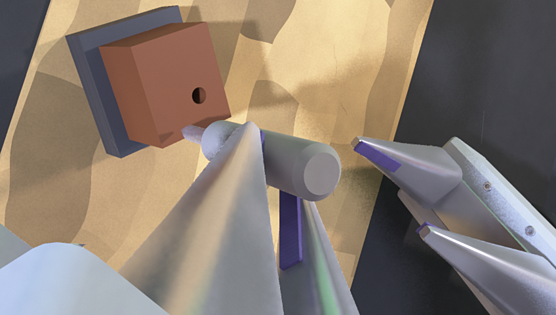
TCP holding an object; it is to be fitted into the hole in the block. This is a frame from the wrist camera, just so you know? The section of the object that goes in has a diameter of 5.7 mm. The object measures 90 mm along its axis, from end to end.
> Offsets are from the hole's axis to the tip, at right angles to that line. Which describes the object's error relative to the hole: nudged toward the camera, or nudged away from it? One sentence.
It's nudged toward the camera.
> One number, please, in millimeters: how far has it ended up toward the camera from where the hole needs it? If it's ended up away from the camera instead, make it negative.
+6.6 mm
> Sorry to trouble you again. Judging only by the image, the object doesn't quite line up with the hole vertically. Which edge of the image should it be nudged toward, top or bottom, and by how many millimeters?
Top, 13.6 mm
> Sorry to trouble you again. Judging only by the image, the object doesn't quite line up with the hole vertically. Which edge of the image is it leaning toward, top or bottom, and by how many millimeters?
Bottom, 13.6 mm
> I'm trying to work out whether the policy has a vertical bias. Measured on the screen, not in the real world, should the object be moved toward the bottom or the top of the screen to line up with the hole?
Top
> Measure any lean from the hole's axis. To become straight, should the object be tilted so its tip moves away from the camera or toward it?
It should be tilted so its tip moves toward the camera.
